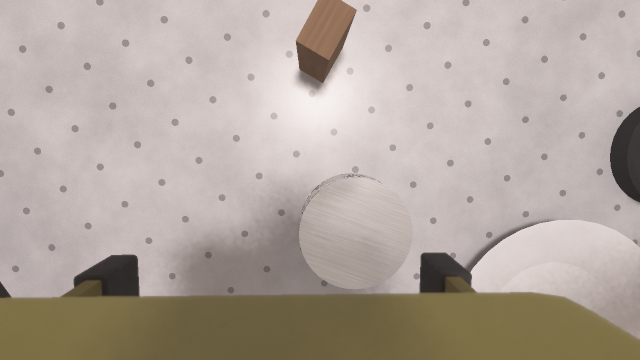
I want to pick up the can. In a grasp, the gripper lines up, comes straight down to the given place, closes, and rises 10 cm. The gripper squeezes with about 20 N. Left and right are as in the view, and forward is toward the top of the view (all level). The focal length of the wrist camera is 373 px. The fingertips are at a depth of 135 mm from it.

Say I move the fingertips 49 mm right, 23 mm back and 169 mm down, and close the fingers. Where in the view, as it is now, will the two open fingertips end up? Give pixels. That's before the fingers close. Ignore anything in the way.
(295, 228) and (417, 228)

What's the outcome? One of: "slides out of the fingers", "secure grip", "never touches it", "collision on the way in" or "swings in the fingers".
secure grip

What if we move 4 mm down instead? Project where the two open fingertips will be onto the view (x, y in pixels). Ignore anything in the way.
(144, 276) and (416, 273)

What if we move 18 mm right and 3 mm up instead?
(186, 283) and (471, 280)

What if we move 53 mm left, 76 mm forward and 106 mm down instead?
(122, 97) and (287, 98)

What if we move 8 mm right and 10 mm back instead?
(162, 306) and (439, 303)

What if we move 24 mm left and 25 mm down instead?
(108, 258) and (346, 256)

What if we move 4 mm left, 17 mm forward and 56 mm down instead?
(179, 206) and (379, 205)

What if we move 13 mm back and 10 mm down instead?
(152, 303) and (411, 300)

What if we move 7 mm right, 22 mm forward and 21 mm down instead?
(178, 208) and (423, 207)
